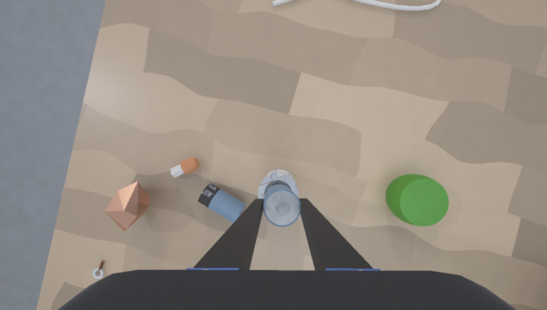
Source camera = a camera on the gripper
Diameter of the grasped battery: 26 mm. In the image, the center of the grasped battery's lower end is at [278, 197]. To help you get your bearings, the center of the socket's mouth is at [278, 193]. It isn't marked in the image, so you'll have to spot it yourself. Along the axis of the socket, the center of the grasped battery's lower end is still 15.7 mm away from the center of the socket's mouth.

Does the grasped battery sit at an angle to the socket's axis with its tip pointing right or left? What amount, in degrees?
Left, 4 degrees

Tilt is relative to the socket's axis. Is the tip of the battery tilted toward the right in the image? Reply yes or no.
no

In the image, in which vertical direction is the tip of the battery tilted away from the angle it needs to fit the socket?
Down

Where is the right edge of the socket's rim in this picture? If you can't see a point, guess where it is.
[291, 194]

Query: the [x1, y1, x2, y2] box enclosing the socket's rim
[264, 180, 291, 207]

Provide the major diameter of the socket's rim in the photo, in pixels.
28 px

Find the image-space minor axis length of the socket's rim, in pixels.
27 px

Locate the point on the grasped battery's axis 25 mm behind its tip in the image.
[280, 201]

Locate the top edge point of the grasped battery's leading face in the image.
[278, 182]

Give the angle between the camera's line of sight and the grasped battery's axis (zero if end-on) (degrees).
9 degrees

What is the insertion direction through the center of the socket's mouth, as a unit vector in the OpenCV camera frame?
[0.04, -0.01, 1.00]

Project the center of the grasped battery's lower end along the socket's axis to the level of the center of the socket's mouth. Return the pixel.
[278, 193]

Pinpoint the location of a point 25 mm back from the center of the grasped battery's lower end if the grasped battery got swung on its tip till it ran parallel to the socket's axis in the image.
[277, 203]

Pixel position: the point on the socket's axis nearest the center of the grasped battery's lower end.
[277, 197]
